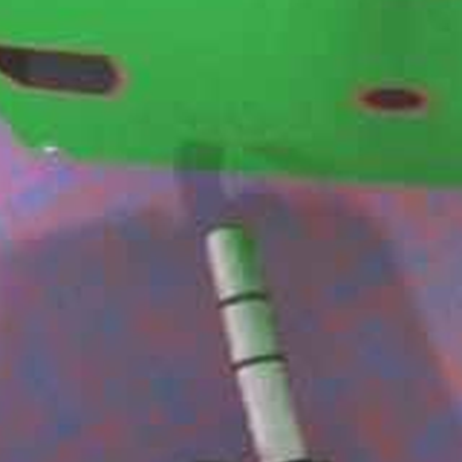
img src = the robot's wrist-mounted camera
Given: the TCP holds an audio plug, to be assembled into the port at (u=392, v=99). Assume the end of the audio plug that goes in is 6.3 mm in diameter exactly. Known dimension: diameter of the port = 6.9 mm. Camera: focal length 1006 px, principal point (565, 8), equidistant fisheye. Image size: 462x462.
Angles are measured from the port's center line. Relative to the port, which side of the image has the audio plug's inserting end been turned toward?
Left
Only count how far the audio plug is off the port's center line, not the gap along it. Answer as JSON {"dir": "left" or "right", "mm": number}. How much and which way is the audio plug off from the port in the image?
{"dir": "left", "mm": 18.7}
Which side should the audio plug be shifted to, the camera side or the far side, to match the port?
The camera side, 11.4 mm.
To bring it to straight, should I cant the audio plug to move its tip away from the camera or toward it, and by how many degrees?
Tip toward the camera, 5°
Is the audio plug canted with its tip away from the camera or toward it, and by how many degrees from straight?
Tip away from the camera, 5°
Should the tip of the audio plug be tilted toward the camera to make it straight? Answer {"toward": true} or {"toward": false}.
{"toward": true}
